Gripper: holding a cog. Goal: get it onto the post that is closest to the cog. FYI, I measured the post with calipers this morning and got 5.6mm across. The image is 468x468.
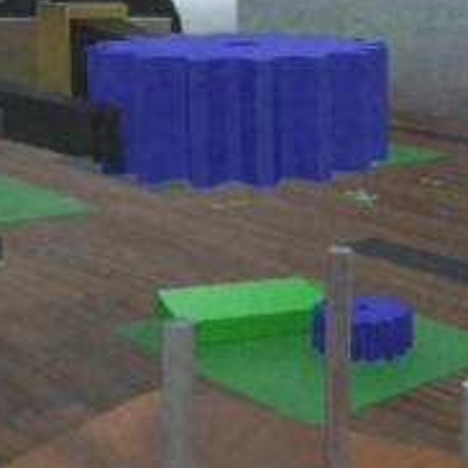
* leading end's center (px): [243, 155]
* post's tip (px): [177, 322]
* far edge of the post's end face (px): [178, 317]
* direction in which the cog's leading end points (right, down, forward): [-0.01, 0.98, 0.21]
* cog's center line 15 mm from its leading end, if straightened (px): [244, 65]
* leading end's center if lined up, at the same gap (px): [176, 149]
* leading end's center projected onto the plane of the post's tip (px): [243, 331]

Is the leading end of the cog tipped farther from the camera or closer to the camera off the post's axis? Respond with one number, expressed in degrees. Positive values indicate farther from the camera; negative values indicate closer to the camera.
+1

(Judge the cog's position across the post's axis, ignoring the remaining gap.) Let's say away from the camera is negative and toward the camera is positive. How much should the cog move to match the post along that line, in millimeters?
-6 mm

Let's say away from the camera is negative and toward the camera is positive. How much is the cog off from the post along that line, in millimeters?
+6 mm

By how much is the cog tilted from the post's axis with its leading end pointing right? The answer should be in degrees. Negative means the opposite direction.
+2
